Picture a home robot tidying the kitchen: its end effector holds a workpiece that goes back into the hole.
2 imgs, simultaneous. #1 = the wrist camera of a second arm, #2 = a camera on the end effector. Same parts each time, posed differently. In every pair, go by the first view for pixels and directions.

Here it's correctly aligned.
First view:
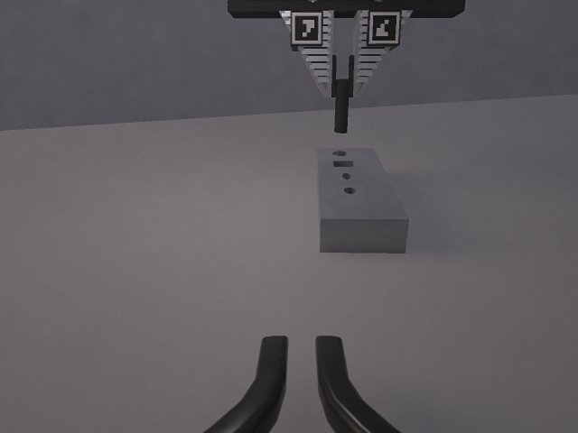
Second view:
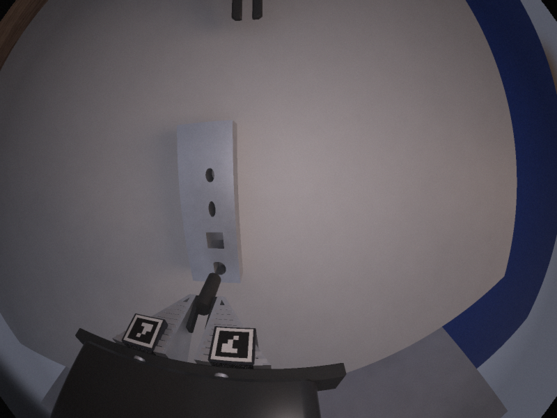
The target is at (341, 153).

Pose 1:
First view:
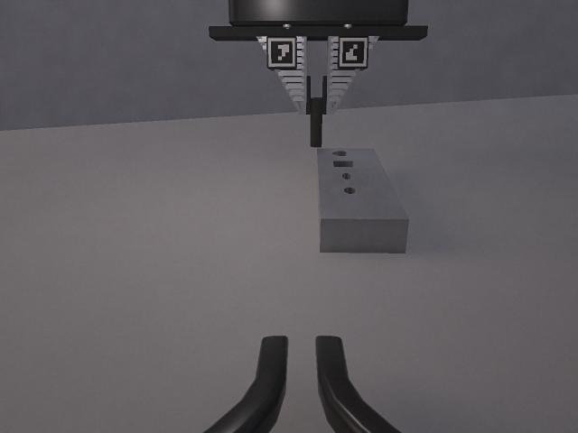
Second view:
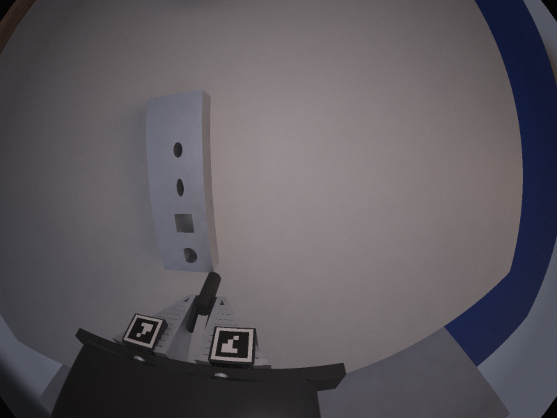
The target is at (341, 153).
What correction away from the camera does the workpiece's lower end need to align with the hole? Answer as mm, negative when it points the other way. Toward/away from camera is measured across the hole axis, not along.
-14

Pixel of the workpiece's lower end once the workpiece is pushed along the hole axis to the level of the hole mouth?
(317, 146)
